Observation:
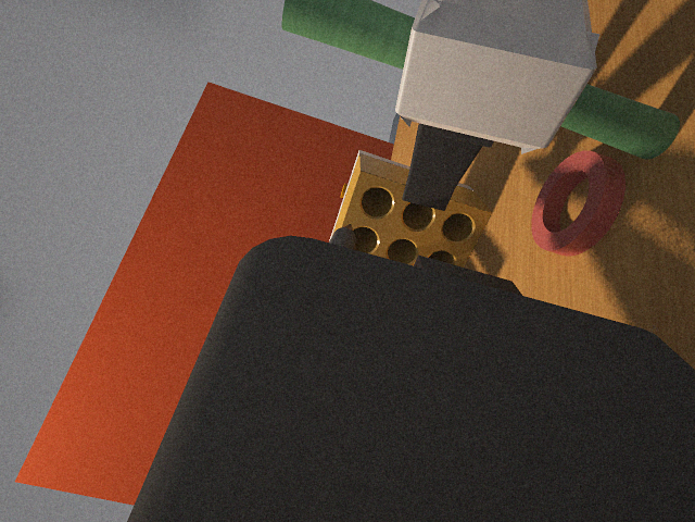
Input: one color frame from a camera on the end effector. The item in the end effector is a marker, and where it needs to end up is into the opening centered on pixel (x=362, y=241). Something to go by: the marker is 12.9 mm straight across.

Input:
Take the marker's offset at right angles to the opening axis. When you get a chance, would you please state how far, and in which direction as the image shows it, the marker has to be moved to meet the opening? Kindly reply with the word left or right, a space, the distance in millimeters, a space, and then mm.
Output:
right 8 mm

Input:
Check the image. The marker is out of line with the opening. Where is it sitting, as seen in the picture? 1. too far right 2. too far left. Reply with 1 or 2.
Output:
2

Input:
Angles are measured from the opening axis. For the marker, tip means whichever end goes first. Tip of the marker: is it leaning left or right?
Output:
Right.

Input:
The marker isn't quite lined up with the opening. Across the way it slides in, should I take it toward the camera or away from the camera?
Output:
away

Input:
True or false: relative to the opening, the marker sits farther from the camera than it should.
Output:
False

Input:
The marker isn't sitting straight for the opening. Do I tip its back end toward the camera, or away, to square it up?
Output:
Away

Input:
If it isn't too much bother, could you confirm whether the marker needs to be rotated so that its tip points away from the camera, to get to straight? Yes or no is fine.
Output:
No
